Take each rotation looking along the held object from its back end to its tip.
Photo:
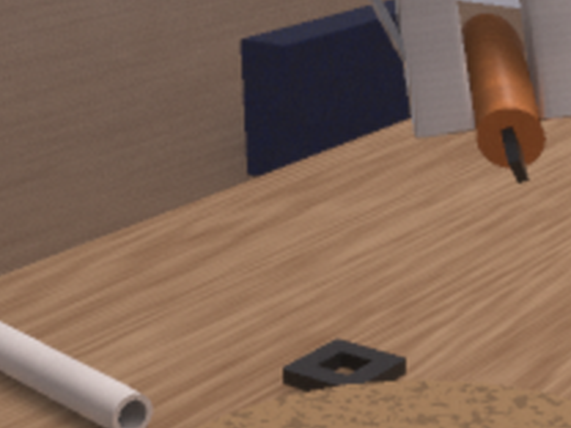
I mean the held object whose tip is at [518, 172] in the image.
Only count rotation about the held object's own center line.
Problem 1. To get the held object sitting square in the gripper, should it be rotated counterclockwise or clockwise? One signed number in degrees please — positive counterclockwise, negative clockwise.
15
